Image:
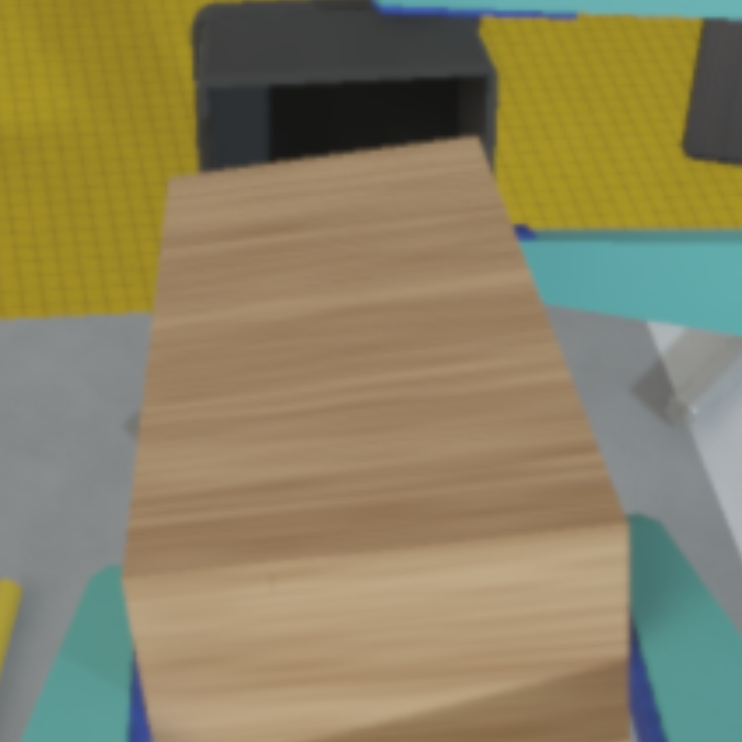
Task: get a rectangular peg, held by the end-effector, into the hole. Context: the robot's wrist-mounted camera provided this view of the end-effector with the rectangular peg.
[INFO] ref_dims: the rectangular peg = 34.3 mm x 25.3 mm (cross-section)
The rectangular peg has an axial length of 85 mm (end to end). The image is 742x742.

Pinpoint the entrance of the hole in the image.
(346, 182)
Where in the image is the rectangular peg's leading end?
(332, 264)
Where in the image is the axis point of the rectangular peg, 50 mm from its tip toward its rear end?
(357, 470)
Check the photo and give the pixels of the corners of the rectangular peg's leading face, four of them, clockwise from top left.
(169, 177), (477, 136), (488, 346), (200, 380)
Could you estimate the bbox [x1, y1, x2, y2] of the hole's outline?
[206, 74, 488, 282]
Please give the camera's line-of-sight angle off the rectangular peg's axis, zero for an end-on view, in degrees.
22°
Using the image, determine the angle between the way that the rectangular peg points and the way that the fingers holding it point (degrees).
8°
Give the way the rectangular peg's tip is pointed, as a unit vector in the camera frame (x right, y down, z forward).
[0.04, -0.53, 0.85]
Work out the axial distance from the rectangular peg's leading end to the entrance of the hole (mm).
28 mm
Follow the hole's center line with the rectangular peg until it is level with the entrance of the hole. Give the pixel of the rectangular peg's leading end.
(322, 184)
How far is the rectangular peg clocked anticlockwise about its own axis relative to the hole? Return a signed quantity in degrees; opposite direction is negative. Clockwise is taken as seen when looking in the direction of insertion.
5
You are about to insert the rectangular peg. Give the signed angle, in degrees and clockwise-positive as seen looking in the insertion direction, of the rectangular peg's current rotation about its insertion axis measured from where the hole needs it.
-5°
